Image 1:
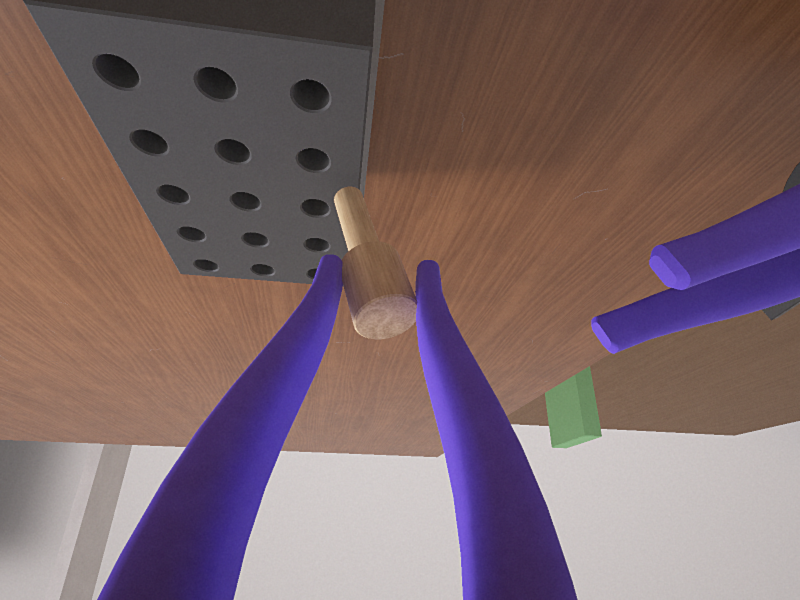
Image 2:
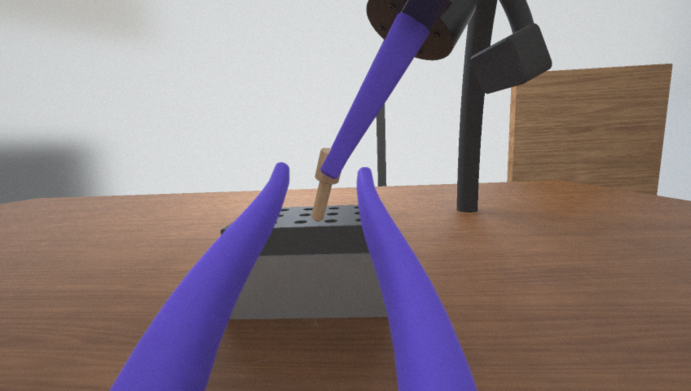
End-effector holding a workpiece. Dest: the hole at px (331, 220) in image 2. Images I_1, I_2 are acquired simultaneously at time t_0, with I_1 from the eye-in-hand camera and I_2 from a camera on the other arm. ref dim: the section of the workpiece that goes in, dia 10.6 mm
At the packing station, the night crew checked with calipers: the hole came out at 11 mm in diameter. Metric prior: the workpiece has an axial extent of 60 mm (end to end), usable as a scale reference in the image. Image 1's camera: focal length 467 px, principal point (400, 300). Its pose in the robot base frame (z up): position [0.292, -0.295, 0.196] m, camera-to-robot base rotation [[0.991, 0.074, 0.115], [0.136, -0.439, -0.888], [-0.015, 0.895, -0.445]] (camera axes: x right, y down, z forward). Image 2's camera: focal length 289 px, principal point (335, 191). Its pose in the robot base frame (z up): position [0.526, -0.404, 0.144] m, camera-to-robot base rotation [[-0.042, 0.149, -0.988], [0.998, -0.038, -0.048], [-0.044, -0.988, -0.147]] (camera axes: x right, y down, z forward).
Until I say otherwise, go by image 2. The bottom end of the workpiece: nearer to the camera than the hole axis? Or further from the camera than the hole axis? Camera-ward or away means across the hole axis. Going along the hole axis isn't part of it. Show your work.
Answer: Image 2: leading end at (317, 219), hole at (331, 220)
Image 1: leading end at (347, 196), hole at (313, 160)
Let g be the gap along the axis, d the offset away from image 2's camera, and s the offset to the right in image 2
s ≈ -12.0 mm
In image 2 it looks 2.0 mm out along the axis: 0.97 g + 0.25 d + 0.01 s = 2.0
In image 1 it looks 13.7 mm across the axis (right is positive): -0.98 d - 0.21 s = 13.7
Solving: g = 5.1 mm, d = -11.4 mm
Final answer: nearer
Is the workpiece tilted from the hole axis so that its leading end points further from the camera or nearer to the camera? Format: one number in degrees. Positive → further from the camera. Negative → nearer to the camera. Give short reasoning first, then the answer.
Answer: If it were straight, the workpiece would be seen about 76° from end-on
It's seen about 61° from end-on
Its rear end leans 76 - 61 = 15° nearer to the camera, so its leading end points further from the camera
Final answer: 15
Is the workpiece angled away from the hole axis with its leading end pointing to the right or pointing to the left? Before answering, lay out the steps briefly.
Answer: Leading end at (317, 219)
30 mm back along its center line: (324, 187)
If it were straight, that would be at (315, 183)
The difference has a component of 9.5 px to the right
At about 1.23 px/mm, that's 9.5 / 1.23 = 7.7 mm
Its rear end leans asin(7.7 / 30) = 15° that way, so its leading end points to the left
Final answer: left
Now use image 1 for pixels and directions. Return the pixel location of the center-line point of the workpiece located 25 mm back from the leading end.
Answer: (361, 239)
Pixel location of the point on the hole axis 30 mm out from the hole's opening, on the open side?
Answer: (304, 232)
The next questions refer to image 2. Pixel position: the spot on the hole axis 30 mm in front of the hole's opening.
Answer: (329, 187)
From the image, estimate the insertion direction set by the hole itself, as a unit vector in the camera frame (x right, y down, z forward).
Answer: [0.04, 0.99, 0.15]
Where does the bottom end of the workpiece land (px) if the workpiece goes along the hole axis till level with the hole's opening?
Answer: (317, 225)
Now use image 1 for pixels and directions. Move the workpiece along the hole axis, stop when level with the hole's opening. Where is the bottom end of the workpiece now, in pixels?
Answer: (348, 185)
